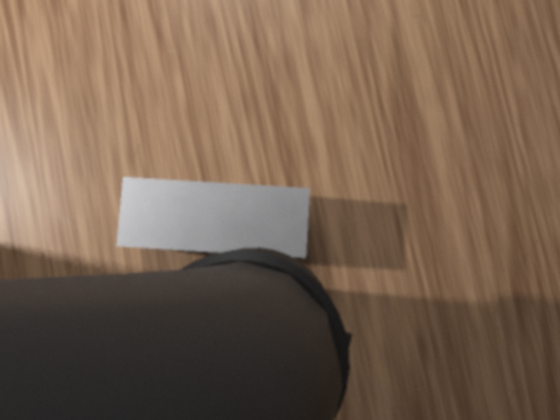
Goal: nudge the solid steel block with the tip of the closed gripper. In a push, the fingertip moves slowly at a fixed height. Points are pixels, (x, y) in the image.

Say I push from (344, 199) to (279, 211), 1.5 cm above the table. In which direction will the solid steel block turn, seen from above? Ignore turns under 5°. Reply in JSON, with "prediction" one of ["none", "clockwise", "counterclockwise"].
{"prediction": "none"}
